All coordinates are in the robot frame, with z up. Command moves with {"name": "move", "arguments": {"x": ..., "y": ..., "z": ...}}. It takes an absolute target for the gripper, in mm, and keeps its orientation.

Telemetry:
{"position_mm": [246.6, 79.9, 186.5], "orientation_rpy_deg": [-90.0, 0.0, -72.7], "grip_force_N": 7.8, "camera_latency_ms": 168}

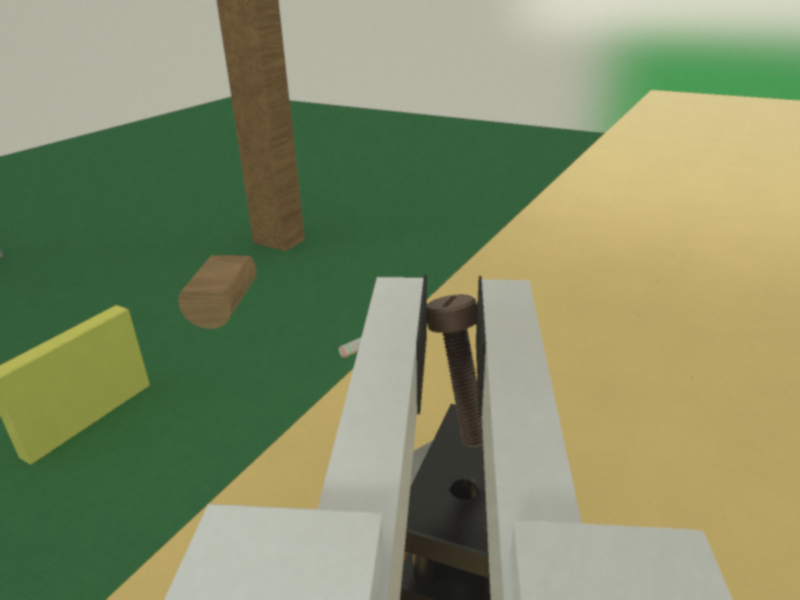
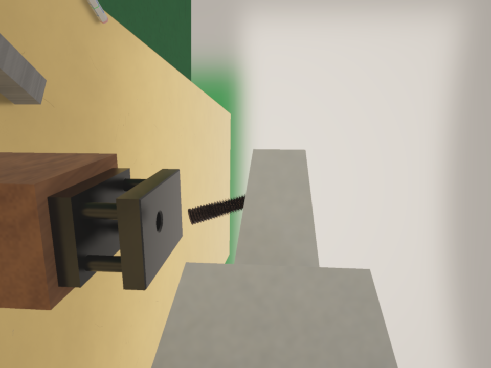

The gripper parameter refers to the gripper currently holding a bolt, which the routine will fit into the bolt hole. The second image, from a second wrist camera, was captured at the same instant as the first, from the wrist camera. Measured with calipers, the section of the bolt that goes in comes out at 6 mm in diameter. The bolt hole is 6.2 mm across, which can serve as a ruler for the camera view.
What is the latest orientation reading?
[-90.0, 0.0, -72.7]
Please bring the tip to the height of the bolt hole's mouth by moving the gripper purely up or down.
{"name": "move", "arguments": {"x": 246.6, "y": 79.9, "z": 178.0}}
